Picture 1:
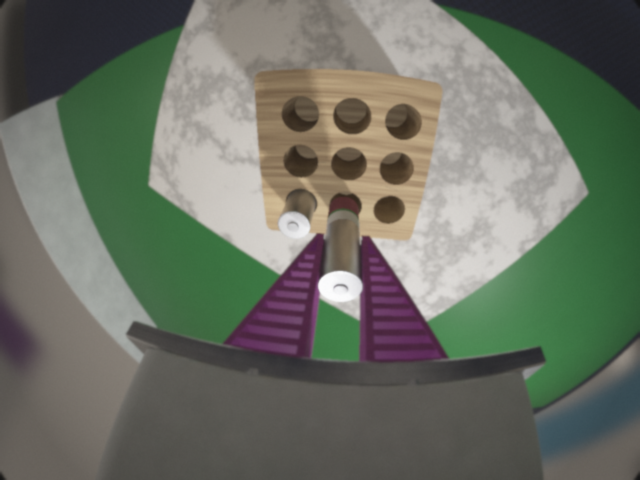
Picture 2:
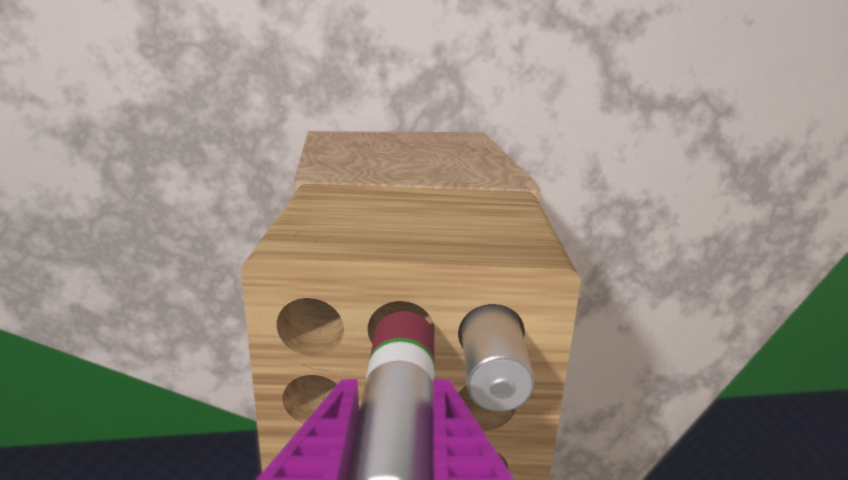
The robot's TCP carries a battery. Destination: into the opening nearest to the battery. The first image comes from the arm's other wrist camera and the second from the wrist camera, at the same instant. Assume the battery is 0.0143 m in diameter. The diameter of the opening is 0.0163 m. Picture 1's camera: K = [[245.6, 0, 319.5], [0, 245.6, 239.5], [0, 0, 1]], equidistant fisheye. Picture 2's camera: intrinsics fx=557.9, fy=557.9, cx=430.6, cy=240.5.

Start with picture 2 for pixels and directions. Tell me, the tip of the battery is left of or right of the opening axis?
Right
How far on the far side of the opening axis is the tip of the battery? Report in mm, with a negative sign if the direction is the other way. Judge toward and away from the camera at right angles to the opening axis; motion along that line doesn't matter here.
-0.2
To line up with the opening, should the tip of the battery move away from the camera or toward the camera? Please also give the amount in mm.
Away, 0.2 mm
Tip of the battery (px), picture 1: [343, 209]
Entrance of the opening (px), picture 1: [345, 206]
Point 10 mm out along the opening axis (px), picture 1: [345, 217]
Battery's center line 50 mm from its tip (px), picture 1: [340, 287]
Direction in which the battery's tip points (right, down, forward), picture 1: [0.09, -0.60, 0.79]
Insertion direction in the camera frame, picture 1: [0.10, -0.60, 0.79]
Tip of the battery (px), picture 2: [404, 336]
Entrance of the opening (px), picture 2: [401, 330]
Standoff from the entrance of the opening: 3.0 mm
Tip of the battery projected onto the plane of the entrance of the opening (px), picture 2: [405, 329]
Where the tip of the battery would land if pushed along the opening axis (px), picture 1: [343, 206]
